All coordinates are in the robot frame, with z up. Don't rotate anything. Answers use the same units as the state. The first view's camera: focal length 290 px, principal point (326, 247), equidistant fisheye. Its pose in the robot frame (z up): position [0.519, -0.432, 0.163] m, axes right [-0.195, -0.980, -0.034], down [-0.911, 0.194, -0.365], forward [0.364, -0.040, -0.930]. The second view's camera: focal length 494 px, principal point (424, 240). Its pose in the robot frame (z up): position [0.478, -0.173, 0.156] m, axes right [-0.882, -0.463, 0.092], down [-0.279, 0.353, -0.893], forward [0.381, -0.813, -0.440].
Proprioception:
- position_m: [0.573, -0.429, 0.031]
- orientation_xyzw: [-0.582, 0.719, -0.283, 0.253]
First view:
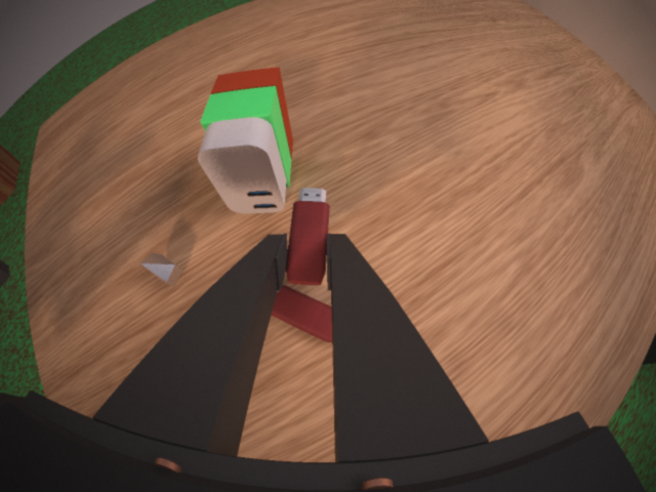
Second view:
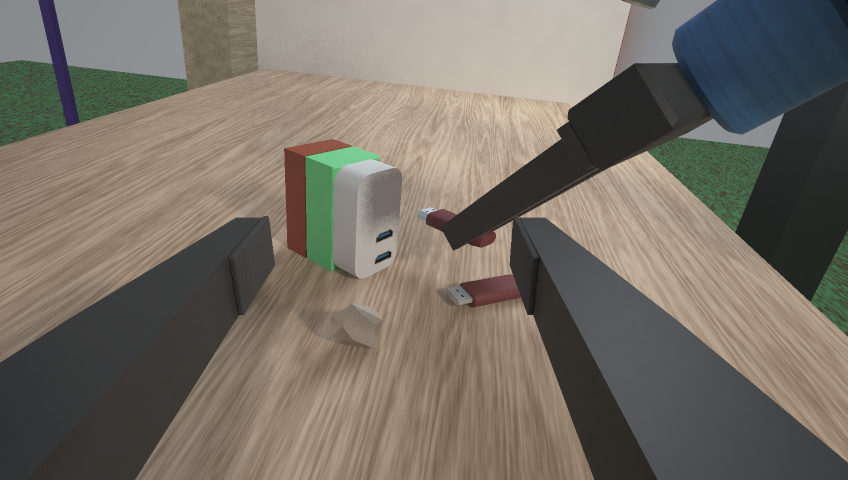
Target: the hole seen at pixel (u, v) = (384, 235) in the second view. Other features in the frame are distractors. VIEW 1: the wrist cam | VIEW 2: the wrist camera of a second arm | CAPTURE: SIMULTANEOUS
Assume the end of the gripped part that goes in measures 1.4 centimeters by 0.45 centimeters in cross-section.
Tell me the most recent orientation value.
[-0.582, 0.719, -0.283, 0.253]
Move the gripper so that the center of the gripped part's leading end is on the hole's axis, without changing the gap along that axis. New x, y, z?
[0.579, -0.398, 0.023]
